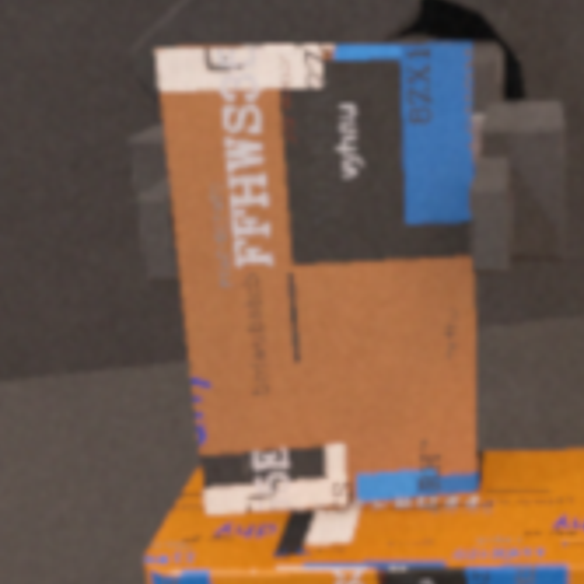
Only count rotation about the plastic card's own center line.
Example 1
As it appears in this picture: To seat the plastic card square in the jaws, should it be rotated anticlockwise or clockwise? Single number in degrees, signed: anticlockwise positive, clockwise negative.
-13
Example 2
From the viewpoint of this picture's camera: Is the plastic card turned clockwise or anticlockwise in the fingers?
anticlockwise
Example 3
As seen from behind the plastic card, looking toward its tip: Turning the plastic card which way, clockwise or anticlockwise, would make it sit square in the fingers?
clockwise
